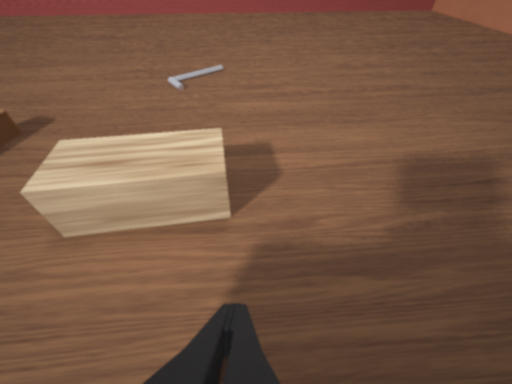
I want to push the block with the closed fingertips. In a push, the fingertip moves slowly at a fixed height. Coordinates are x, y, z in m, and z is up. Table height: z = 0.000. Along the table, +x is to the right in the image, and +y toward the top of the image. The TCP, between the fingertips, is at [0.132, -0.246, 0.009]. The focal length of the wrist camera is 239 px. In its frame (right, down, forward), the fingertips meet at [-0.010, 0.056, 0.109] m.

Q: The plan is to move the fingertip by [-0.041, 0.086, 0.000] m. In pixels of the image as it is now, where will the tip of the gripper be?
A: [183, 183]

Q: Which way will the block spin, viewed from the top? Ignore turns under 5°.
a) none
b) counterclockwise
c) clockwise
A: b
